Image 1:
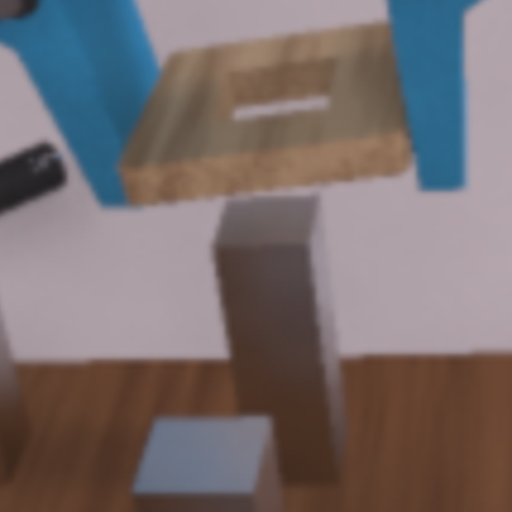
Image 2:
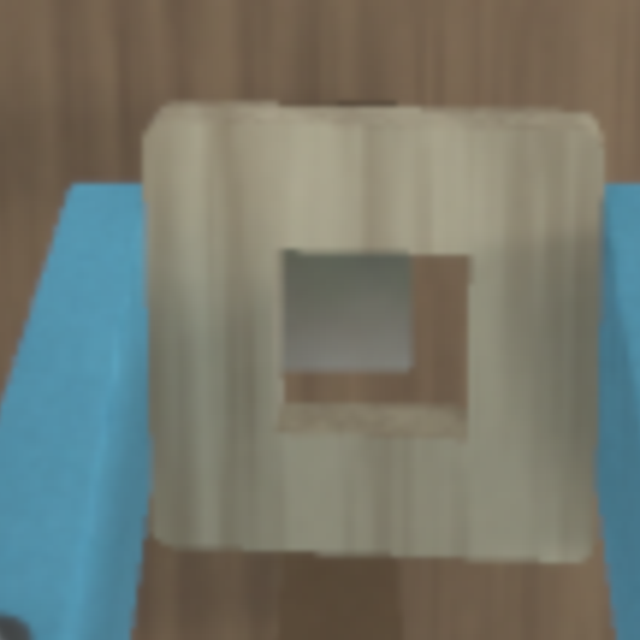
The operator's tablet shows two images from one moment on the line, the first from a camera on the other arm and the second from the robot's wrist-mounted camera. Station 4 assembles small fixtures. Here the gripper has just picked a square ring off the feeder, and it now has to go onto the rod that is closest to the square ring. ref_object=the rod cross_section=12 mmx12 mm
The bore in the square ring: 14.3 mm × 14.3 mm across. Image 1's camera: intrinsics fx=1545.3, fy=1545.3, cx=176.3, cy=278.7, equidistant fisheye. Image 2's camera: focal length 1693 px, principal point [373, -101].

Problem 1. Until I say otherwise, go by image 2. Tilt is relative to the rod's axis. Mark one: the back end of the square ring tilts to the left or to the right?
left
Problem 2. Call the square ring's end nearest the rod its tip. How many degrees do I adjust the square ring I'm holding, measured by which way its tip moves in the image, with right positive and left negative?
-5°
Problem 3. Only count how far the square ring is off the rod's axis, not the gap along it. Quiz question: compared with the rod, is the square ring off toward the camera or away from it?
Toward it
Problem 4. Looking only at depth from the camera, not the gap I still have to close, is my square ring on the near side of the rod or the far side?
It's on the near side.
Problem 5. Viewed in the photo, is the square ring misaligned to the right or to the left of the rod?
Right
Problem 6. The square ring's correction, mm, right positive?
-3.0 mm
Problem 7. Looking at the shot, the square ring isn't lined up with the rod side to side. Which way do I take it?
Left
